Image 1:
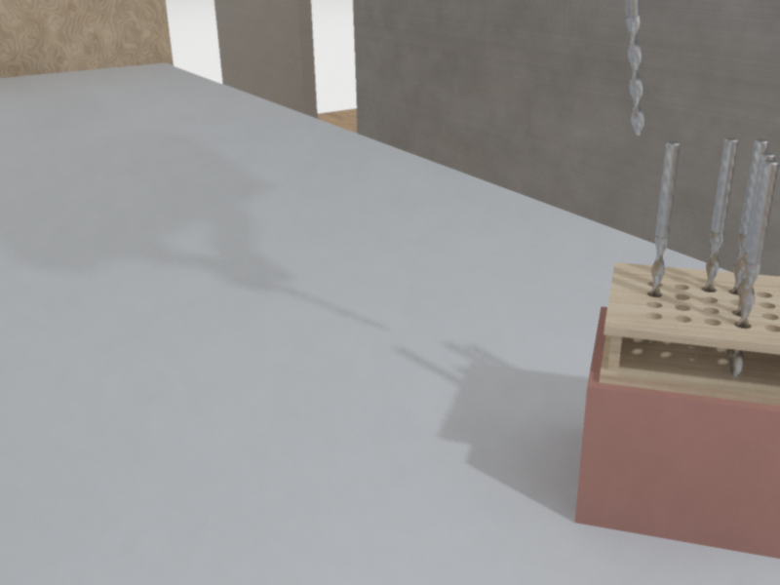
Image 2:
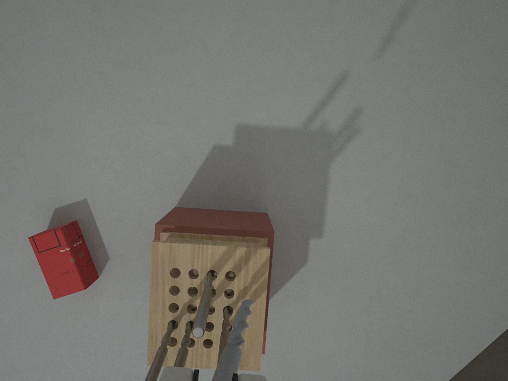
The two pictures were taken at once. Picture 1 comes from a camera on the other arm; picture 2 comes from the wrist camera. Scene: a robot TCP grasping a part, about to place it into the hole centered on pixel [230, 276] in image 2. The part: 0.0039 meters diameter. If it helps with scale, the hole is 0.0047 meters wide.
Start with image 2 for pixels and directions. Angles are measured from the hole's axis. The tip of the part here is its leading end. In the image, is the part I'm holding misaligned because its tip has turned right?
Yes
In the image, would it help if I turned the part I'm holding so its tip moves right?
No
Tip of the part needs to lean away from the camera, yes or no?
No
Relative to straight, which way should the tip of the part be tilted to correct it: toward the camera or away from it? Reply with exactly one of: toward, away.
toward
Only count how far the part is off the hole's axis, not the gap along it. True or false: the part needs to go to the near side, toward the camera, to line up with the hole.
False
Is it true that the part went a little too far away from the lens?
No
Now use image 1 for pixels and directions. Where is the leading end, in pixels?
(638, 133)
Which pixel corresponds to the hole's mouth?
(655, 284)
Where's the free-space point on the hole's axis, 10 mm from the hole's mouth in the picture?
(658, 255)
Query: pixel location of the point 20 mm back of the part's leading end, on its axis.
(635, 67)
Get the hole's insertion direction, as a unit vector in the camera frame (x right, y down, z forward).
[0.02, 0.91, 0.41]
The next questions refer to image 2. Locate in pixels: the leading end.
(248, 302)
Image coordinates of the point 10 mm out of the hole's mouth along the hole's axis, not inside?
(229, 285)
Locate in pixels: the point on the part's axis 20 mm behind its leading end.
(240, 326)
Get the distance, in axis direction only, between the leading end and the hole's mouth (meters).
0.0463
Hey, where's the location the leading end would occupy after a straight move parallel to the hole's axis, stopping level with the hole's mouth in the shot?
(246, 255)
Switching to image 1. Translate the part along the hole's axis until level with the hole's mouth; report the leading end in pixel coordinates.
(623, 273)
